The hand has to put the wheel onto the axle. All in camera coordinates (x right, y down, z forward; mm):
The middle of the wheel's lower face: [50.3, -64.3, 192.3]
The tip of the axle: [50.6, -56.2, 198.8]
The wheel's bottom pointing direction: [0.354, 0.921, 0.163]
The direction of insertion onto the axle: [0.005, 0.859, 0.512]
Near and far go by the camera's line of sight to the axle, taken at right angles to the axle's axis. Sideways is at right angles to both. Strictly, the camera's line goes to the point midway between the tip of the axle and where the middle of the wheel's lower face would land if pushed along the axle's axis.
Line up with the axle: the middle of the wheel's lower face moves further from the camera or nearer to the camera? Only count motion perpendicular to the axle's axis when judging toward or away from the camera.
further

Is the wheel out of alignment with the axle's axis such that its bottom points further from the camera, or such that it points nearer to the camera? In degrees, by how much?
15.1° nearer

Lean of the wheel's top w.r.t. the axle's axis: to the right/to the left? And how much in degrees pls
24.8° left
